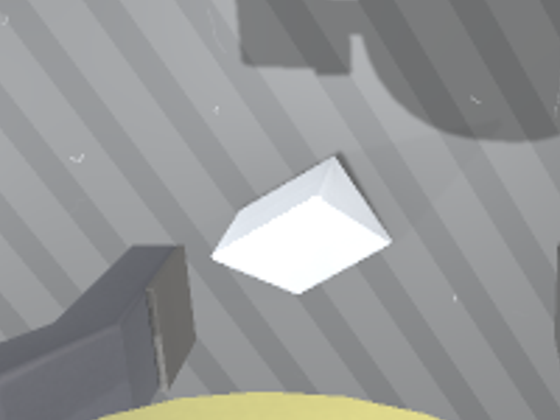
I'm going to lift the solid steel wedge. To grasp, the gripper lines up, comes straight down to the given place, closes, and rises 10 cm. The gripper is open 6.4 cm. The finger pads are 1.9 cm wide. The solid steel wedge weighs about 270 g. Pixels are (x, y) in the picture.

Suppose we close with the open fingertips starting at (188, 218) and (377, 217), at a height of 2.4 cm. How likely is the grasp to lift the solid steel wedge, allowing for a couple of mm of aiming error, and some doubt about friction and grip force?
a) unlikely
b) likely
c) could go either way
c
